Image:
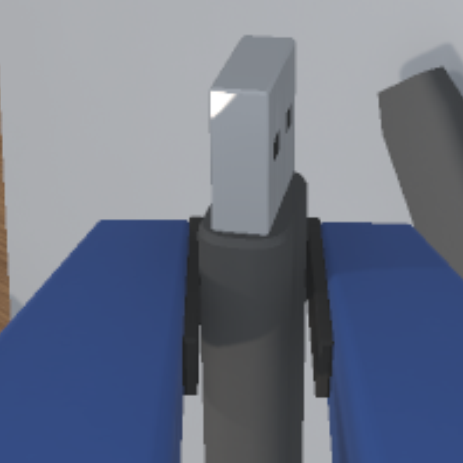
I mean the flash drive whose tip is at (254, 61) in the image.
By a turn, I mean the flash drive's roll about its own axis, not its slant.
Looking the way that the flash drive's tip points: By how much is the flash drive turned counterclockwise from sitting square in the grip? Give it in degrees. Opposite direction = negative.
+12
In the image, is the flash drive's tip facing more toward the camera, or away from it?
toward
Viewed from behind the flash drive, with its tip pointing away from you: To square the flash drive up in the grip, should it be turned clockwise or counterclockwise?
clockwise
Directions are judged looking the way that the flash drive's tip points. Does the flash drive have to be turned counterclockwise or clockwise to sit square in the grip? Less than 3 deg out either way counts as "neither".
clockwise
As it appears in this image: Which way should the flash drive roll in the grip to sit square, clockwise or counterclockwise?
counterclockwise
